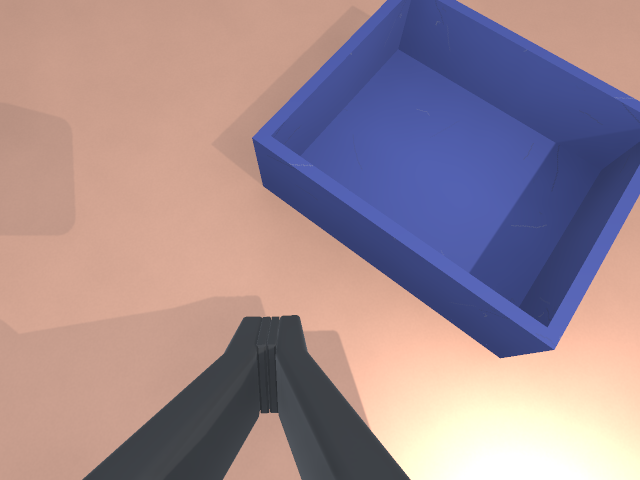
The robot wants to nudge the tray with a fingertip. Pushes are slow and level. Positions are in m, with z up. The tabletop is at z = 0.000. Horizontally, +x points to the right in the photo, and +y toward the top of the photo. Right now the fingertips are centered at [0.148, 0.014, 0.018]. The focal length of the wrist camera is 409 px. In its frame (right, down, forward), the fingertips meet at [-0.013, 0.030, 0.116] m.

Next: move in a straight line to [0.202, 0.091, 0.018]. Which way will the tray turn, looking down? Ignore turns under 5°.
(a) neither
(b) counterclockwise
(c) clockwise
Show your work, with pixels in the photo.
The push goes from [272, 346] to [436, 122].
In the photo, it goes mostly up.
The center of mass is at [449, 164]. Projected to the push's height, it's at [455, 154].
The push's line passes left of the center of mass.
Pushing up, left of the center of mass, turns it clockwise.
Answer: c

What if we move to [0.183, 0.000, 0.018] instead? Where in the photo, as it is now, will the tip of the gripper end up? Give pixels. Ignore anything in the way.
[399, 401]

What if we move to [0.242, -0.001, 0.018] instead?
[613, 403]
